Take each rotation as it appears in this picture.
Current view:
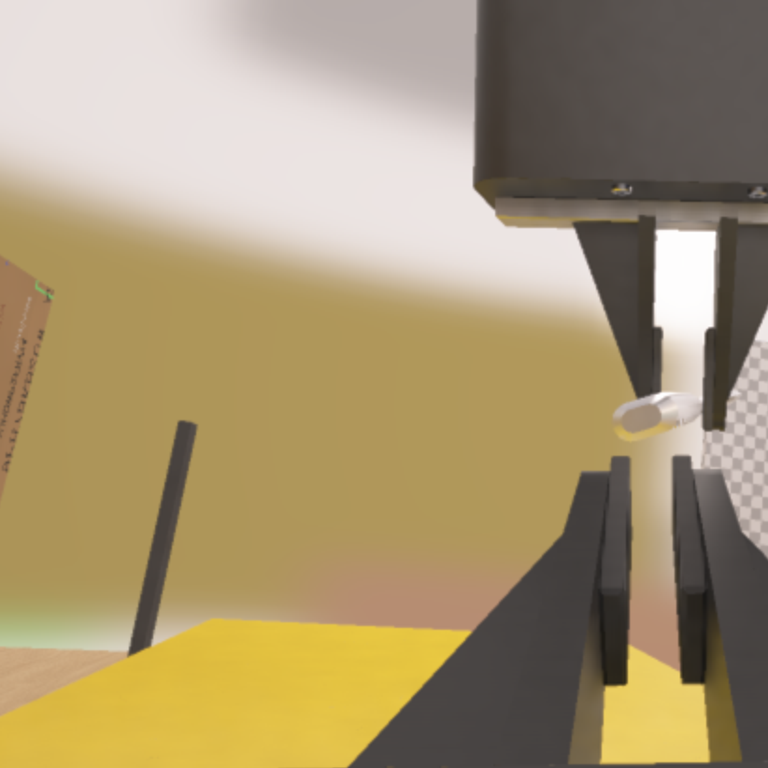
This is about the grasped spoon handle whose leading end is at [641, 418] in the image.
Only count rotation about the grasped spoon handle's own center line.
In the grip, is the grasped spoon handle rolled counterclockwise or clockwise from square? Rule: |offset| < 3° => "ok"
counterclockwise
